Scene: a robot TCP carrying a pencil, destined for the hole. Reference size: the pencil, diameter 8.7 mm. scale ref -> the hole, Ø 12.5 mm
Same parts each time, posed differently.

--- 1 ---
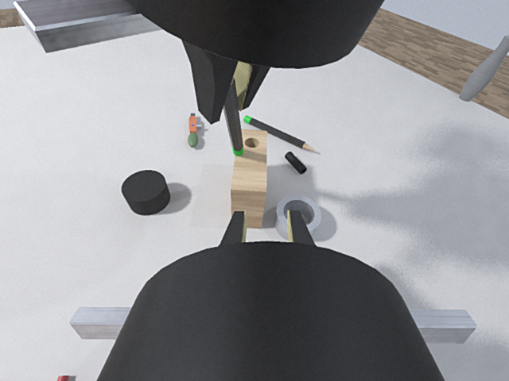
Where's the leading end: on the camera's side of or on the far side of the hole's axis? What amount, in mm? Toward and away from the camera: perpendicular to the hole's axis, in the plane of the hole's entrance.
camera's side, 13.1 mm
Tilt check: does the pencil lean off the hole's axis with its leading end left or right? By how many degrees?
right, 4°
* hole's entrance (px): [252, 142]

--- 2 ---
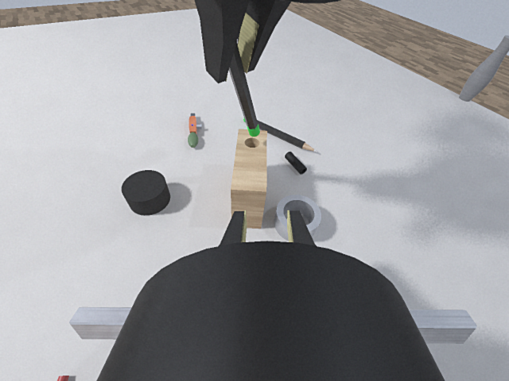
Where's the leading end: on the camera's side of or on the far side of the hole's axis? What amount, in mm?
camera's side, 1.5 mm
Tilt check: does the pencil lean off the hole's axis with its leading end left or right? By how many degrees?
right, 13°
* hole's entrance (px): [252, 142]

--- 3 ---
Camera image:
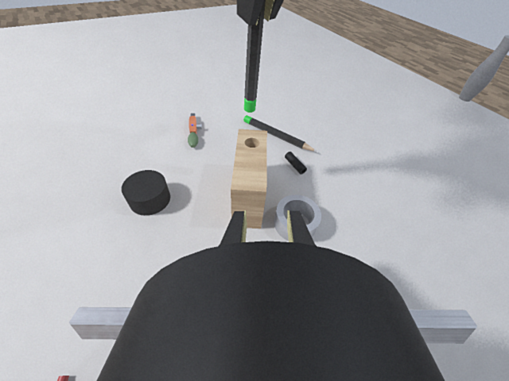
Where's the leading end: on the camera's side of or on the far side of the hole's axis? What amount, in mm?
far side, 3.2 mm
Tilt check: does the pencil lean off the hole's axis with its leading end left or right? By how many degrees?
left, 1°
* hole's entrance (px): [252, 142]

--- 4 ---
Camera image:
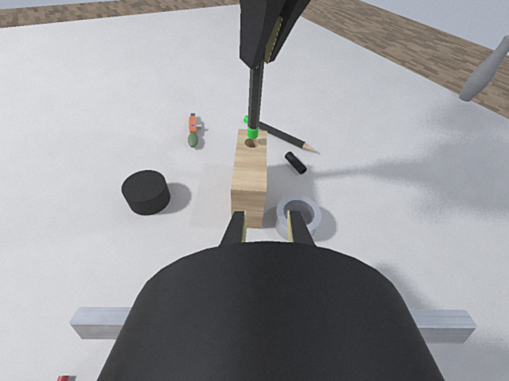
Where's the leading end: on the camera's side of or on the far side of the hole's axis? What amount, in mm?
0.0 mm
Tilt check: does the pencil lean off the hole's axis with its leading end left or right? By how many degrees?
0°
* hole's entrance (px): [252, 142]

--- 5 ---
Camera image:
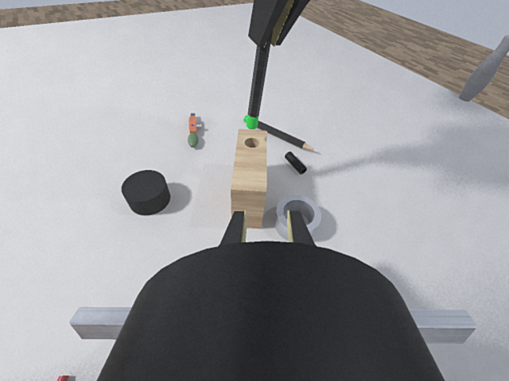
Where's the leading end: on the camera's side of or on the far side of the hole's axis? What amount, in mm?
far side, 1.3 mm
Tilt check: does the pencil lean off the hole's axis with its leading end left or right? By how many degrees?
left, 5°
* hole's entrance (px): [252, 142]

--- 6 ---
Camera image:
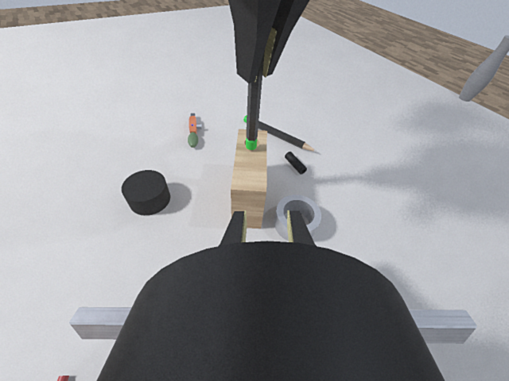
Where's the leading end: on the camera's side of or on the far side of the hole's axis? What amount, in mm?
camera's side, 7.3 mm
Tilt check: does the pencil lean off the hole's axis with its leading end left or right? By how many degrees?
0°
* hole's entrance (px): [252, 142]
